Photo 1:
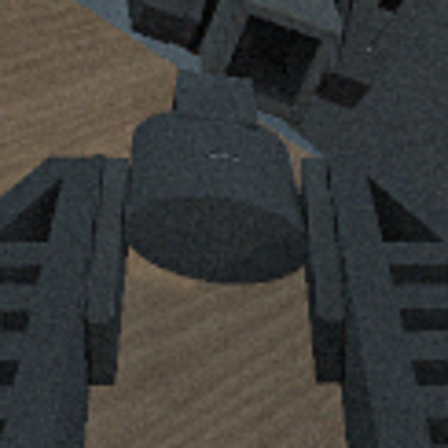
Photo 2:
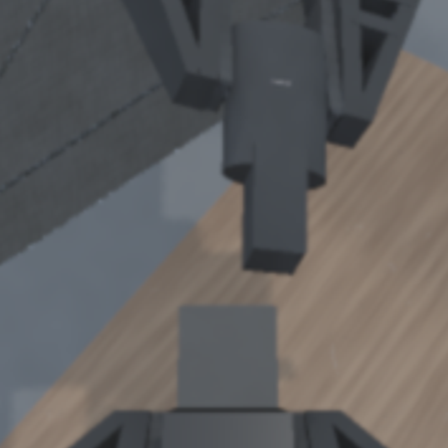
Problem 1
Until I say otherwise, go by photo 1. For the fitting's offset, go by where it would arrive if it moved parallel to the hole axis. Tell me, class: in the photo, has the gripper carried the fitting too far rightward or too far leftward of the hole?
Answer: It has carried it too far leftward.
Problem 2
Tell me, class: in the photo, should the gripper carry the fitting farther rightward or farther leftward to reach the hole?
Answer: It should carry it farther rightward.
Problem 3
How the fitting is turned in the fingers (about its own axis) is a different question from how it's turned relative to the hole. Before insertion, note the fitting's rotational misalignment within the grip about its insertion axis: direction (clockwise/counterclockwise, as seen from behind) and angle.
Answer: Clockwise, 10°
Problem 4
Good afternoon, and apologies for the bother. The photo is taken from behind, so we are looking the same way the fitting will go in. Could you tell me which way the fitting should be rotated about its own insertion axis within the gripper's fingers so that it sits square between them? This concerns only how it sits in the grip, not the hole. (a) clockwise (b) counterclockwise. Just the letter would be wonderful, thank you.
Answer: b
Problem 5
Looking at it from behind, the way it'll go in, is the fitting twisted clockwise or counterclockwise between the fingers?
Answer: clockwise
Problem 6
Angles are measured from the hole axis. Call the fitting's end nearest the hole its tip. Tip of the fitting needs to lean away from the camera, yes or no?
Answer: No
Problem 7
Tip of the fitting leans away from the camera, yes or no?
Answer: Yes
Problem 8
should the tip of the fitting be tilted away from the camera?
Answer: no
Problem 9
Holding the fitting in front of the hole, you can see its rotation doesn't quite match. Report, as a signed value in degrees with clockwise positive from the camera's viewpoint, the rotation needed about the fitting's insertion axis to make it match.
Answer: +11 degrees
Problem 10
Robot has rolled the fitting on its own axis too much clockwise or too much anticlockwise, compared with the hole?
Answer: anticlockwise
